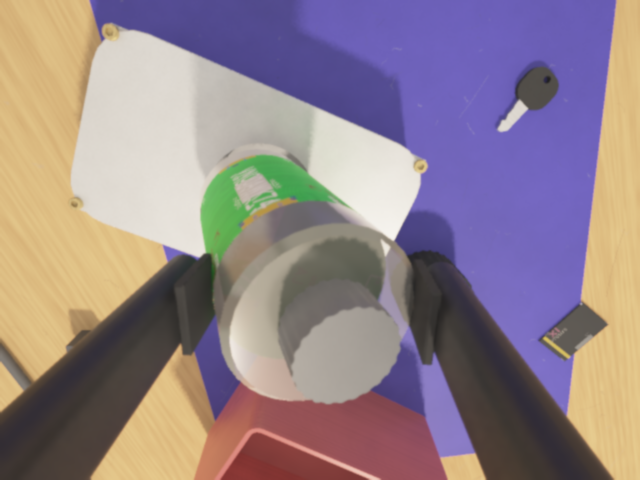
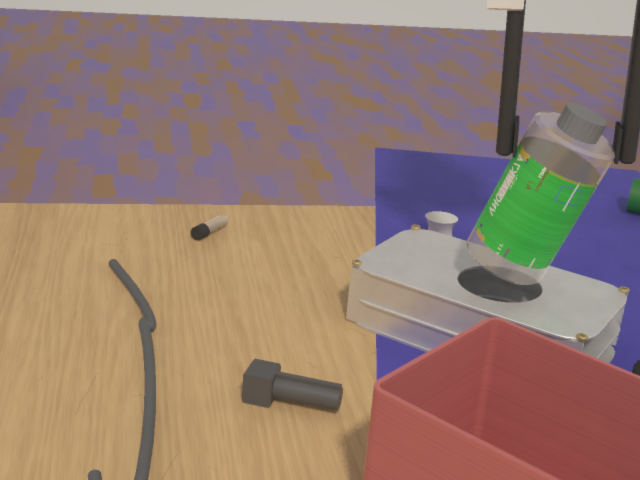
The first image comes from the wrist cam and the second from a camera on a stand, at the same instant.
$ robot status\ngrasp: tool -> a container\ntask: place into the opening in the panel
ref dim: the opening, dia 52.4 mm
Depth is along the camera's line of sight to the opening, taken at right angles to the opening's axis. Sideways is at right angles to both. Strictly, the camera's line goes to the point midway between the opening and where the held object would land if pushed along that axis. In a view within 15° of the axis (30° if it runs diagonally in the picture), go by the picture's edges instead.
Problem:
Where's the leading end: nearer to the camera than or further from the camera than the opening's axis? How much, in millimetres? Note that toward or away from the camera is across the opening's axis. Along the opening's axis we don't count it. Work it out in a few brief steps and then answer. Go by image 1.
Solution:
Image 1: leading end at [256, 204], opening at [261, 198]
Image 2: leading end at [502, 261], opening at [499, 283]
Let g be the gap along the axis, d the offset away from image 1's camera, and s the offset to the right in image 1
s ≈ -0.5 mm
In image 1 it looks 3.6 mm out along the axis: 0.27 g + 0.96 d = 3.6
In image 2 it looks 13.8 mm out along the axis: 0.91 g - 0.37 d - 0.18 s = 13.8
Solving: g = 14.9 mm, d = -0.4 mm
So: nearer, 0.4 mm
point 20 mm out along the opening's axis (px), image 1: [256, 209]
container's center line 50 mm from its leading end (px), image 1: [284, 251]
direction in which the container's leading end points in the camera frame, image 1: [-0.33, -0.39, 0.86]
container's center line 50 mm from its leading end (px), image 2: [541, 194]
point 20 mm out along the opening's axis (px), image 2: [504, 254]
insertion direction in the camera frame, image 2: [-0.08, 0.92, 0.39]
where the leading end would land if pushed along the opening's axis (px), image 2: [499, 283]
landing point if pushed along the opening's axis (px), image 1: [260, 197]
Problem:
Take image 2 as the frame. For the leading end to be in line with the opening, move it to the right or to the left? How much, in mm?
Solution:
right, 0.3 mm
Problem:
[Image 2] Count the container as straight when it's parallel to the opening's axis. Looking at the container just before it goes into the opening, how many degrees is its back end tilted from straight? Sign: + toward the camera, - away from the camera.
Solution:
+3°
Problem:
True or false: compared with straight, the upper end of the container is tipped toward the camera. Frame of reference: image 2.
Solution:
True
